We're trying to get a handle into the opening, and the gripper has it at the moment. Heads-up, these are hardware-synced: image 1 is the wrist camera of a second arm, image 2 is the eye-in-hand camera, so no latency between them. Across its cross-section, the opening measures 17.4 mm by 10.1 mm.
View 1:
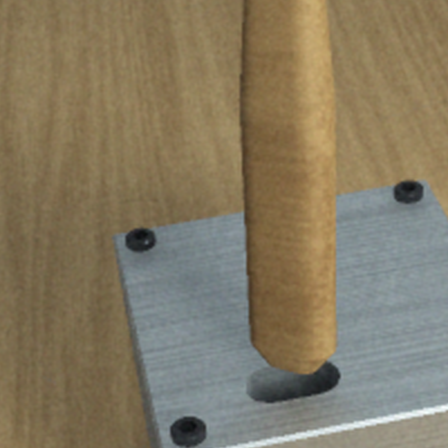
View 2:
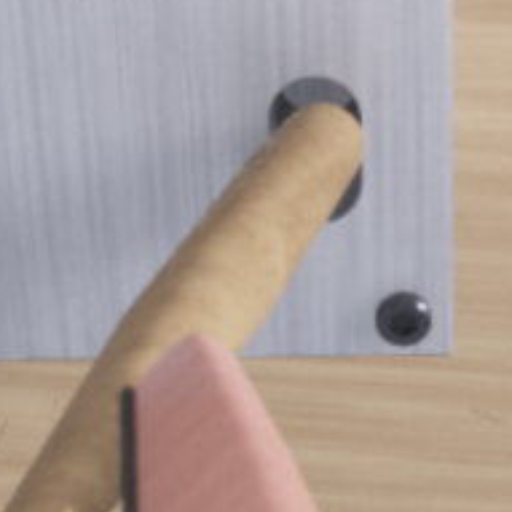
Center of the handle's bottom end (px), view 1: [293, 364]
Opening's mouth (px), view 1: [292, 380]
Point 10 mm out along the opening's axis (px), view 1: [288, 335]
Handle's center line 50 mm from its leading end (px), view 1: [286, 76]
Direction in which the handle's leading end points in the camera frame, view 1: [0.04, 0.83, 0.56]
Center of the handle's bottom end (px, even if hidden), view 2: [307, 156]
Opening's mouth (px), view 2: [315, 151]
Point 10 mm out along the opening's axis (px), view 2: [314, 186]
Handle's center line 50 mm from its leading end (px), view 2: [179, 336]
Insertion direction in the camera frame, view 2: [0.12, -0.40, 0.91]
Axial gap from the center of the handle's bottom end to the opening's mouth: 3 mm
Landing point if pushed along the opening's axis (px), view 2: [307, 146]
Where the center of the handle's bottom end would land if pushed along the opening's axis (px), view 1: [294, 377]
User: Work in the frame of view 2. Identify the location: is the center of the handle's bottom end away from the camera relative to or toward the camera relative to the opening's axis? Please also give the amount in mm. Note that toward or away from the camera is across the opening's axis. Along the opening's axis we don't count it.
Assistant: Toward, 1 mm
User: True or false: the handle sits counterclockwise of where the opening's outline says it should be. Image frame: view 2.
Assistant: False.
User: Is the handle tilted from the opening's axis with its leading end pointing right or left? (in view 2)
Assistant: Right
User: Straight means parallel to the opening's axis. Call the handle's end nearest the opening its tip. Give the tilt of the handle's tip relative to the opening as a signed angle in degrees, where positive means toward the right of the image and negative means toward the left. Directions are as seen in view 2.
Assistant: +11°
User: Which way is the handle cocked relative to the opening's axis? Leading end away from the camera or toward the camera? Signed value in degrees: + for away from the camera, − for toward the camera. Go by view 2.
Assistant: 4
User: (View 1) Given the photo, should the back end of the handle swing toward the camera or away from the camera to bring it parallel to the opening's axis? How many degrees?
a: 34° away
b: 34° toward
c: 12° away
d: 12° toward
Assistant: d
